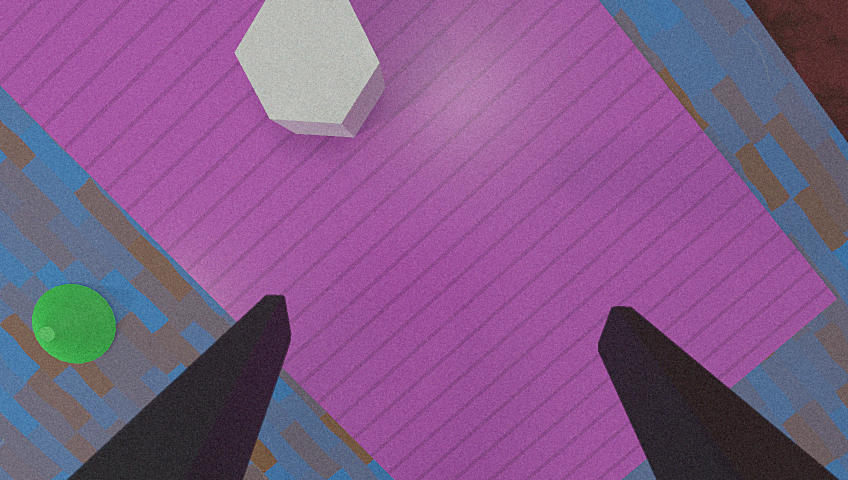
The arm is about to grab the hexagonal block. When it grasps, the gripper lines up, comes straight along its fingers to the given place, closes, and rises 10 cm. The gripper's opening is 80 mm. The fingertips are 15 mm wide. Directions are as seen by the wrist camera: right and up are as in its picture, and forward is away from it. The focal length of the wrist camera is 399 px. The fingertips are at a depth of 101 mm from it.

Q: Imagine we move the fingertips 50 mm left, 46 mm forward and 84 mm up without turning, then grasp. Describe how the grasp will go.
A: The fingers miss it, and close on air.
